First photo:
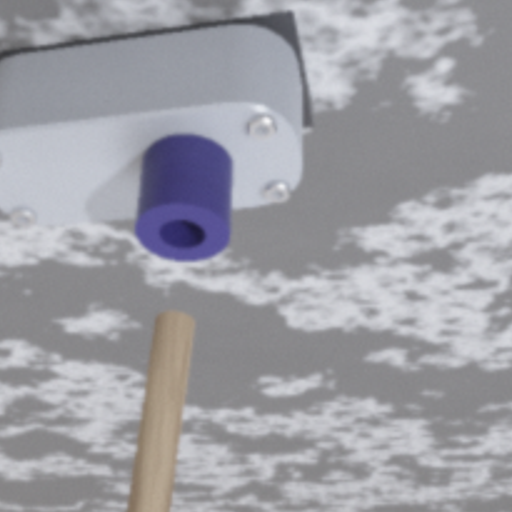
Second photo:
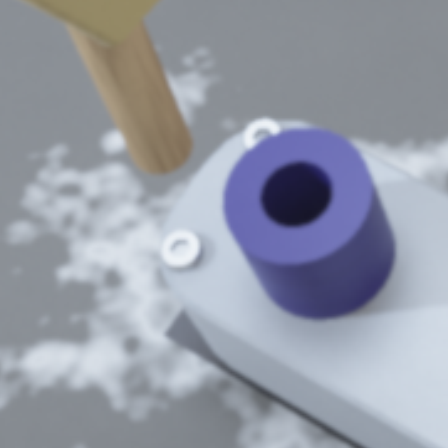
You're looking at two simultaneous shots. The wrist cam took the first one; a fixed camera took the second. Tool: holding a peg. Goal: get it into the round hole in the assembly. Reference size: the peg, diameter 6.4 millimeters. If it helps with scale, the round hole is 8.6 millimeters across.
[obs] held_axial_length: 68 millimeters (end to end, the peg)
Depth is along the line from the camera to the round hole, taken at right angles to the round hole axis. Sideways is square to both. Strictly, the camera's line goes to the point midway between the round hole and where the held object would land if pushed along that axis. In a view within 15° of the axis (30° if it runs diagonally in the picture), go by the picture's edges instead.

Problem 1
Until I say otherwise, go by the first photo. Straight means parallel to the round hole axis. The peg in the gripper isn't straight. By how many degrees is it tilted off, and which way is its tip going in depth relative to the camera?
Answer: 2.9°, tip toward the camera
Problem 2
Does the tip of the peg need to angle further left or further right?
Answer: Further left
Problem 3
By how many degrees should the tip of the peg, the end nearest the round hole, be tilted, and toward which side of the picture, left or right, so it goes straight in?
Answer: 2.9° to the left
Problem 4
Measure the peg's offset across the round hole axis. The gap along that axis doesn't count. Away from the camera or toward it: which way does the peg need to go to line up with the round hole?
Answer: away
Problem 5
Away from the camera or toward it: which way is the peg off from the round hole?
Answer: toward
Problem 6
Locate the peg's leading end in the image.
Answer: (175, 321)
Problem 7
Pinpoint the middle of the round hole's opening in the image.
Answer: (182, 234)
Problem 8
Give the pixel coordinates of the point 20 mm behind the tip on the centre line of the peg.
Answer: (159, 436)
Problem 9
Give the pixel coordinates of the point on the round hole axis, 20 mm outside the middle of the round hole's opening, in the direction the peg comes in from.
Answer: (174, 327)
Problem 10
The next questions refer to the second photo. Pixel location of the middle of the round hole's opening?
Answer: (296, 194)
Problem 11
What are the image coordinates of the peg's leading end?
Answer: (161, 146)
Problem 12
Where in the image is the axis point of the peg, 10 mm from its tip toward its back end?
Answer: (139, 96)
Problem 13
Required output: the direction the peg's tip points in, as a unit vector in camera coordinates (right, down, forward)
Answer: [0.08, 0.42, 0.91]
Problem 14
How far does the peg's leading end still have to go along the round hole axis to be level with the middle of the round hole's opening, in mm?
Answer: 25.1 mm
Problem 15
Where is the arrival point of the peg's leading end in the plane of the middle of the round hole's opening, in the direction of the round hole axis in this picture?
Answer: (225, 252)
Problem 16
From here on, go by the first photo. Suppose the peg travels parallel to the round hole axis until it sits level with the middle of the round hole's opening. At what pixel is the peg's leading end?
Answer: (185, 197)
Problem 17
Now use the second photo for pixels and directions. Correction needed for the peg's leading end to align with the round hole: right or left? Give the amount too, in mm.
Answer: 10.3 mm right
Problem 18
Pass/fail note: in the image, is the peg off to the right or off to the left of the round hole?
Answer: Off to the left
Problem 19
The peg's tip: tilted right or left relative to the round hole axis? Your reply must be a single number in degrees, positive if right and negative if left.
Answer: -3.4
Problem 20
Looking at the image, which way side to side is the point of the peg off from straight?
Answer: Left
